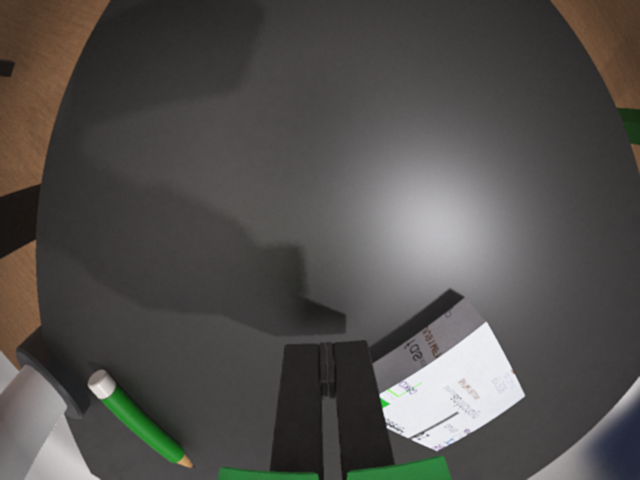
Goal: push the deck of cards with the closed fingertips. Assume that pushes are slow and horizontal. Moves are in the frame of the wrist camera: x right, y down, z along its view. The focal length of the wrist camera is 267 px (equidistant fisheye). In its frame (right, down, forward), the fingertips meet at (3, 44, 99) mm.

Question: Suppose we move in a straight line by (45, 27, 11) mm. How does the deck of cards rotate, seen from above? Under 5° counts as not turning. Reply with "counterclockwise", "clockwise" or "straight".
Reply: straight

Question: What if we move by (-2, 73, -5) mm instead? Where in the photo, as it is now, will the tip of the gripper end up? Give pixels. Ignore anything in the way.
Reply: (320, 477)
